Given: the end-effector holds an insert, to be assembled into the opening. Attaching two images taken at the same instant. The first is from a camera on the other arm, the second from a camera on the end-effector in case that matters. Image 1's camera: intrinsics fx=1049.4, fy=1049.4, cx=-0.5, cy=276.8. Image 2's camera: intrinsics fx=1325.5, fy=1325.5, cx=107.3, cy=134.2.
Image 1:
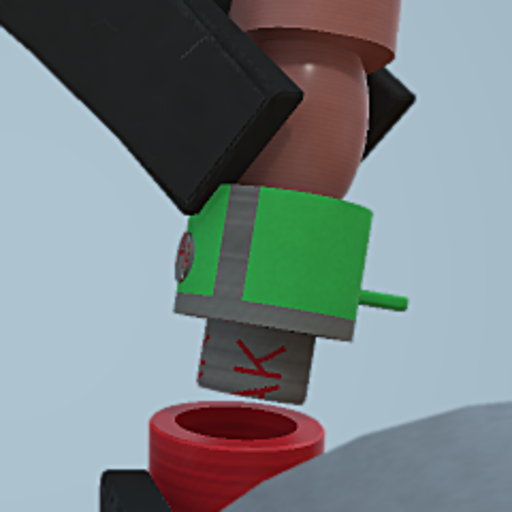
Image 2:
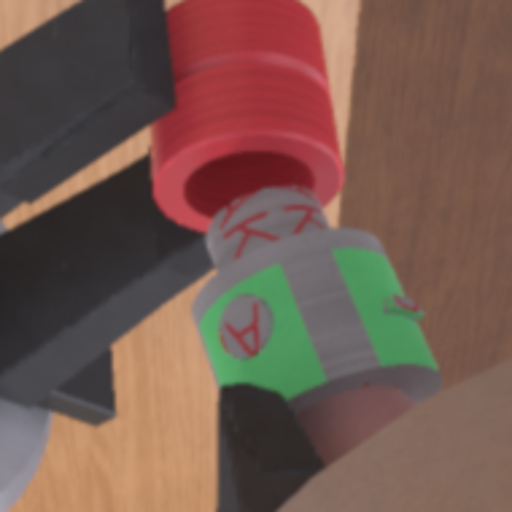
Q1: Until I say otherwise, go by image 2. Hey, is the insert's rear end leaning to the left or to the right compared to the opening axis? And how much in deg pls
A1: right, 13 degrees

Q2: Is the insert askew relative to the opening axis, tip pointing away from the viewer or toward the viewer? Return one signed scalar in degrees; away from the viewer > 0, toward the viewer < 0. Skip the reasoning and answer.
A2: -3

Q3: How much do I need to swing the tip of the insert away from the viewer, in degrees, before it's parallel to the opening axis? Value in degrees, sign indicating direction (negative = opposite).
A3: 3

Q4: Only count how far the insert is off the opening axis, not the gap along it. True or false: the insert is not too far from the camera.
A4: False

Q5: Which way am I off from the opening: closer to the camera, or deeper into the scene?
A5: Deeper into the scene.

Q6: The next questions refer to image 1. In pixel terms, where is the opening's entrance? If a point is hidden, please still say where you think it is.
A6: (235, 422)

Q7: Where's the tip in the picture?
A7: (249, 395)

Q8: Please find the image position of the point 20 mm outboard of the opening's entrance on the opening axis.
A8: (239, 273)

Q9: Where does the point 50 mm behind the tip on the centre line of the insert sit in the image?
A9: (309, 26)

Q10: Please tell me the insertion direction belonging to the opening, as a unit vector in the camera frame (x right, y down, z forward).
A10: [0.01, 0.99, 0.14]

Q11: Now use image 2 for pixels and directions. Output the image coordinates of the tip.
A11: (261, 219)

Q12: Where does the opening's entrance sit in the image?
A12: (248, 188)

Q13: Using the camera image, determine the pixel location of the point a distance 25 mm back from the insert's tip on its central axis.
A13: (337, 407)

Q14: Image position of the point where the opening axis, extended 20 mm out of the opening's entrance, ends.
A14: (265, 338)

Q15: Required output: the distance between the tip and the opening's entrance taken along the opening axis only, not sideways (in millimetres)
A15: 3.7 mm

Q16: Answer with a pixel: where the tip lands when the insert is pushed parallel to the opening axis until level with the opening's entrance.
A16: (258, 193)

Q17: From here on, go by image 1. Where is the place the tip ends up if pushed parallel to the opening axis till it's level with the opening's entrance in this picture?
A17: (248, 422)

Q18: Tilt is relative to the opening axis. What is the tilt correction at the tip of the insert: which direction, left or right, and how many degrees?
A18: Right, 7°

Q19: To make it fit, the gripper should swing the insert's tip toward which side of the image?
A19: Right
